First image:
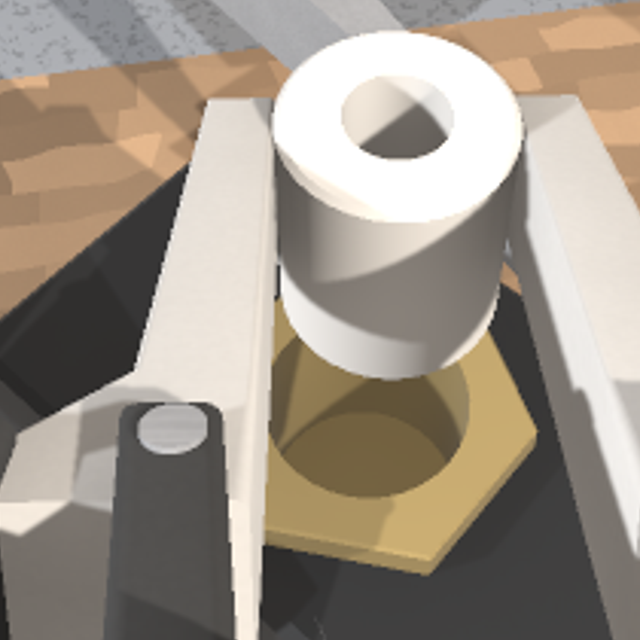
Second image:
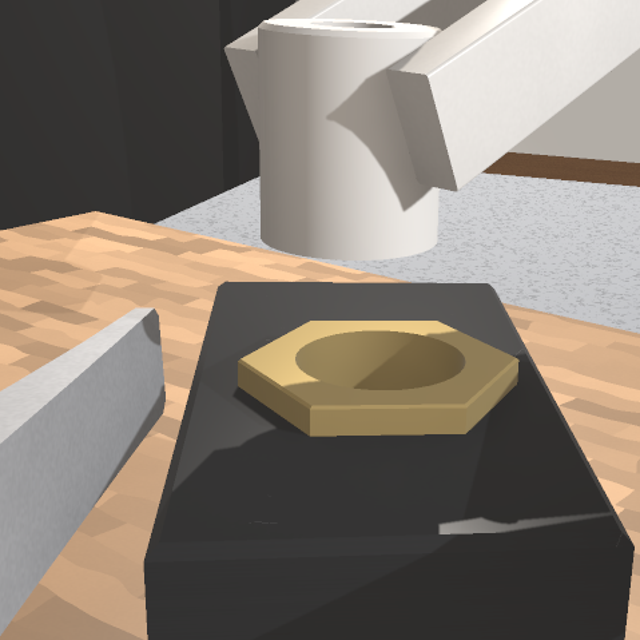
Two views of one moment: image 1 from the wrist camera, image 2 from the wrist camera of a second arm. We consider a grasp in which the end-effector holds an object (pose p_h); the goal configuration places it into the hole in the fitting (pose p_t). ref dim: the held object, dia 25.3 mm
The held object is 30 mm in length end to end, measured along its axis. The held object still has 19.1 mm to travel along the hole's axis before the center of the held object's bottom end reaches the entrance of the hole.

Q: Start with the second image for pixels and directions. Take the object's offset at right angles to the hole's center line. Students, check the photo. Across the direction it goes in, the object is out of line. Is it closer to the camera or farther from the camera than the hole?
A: Closer
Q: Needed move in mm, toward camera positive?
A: -1.4 mm
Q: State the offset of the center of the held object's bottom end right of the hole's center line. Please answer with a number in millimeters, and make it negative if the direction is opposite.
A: -4.9
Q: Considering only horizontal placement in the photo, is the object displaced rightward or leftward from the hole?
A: It's displaced leftward.
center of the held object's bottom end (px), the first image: (389, 281)
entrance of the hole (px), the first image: (366, 399)
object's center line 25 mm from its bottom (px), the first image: (396, 145)
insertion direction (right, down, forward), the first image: [0.00, 0.70, 0.72]
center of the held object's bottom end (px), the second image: (349, 237)
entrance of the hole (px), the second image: (381, 358)
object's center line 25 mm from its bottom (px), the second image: (352, 59)
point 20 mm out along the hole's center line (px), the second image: (384, 229)
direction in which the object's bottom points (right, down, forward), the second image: [-0.05, 0.95, 0.31]
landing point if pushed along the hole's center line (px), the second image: (348, 361)
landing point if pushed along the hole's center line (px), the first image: (384, 367)
